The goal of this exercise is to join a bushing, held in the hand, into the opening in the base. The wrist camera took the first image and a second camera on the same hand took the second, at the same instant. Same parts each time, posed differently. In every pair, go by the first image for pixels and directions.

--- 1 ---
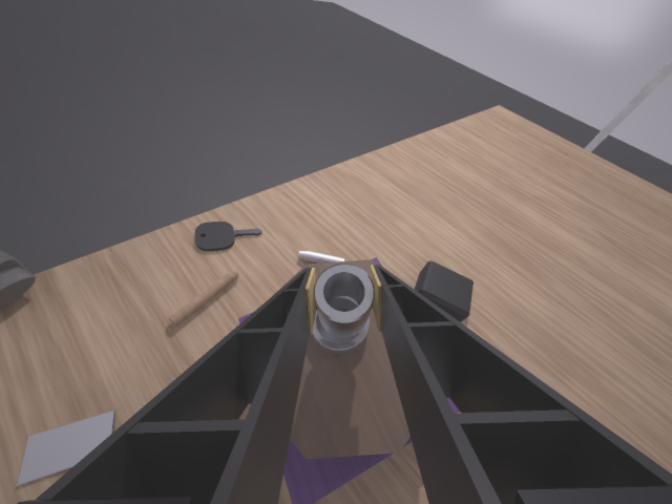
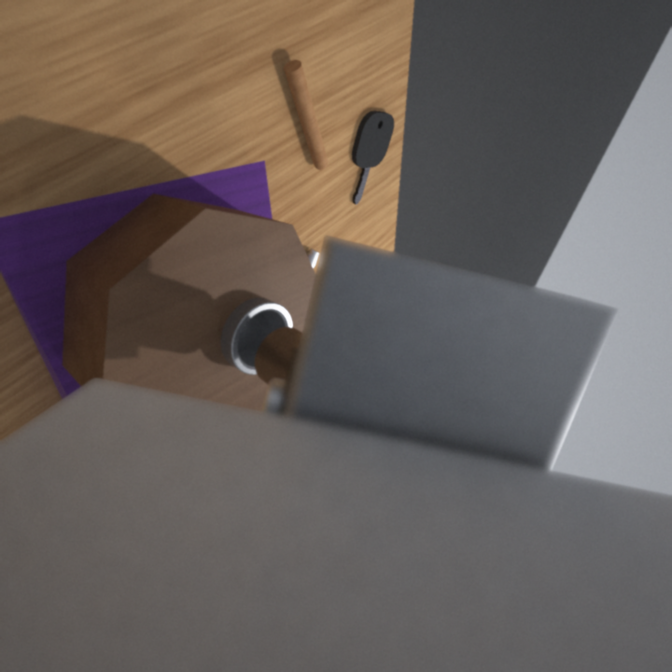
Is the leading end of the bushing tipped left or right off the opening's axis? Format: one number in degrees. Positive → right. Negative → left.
-0.9
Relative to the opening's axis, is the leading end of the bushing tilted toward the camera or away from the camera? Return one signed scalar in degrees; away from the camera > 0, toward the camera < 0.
5.6
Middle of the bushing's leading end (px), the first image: [343, 311]
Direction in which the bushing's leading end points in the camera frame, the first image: [0.02, 0.46, 0.89]

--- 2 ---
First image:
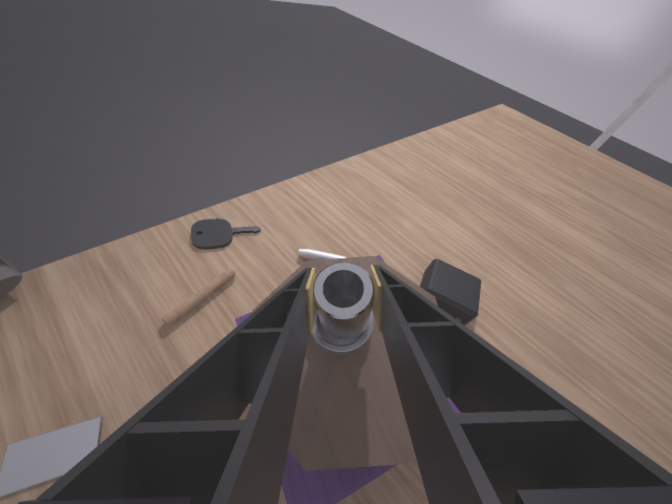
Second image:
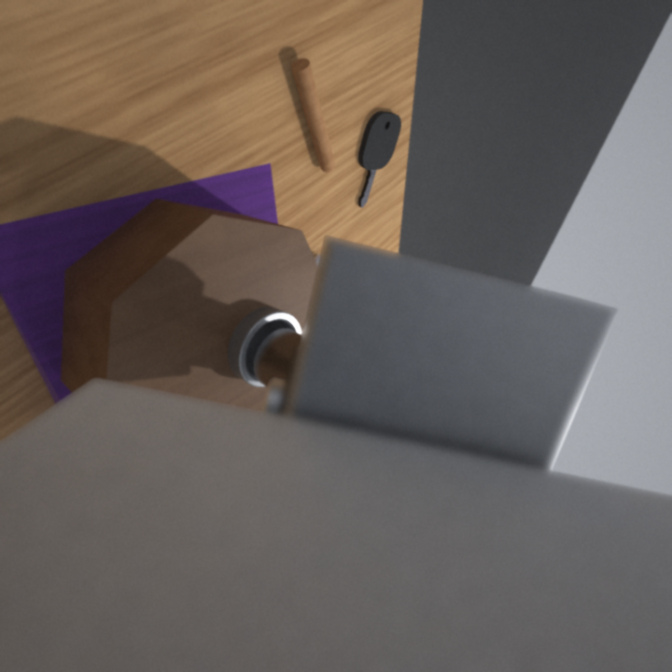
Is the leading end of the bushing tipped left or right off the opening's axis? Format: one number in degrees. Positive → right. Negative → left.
0.2
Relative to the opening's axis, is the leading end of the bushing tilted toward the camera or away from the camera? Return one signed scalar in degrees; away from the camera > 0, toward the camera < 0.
1.6
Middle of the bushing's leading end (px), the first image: [344, 314]
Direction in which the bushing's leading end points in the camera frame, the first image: [0.04, 0.53, 0.85]
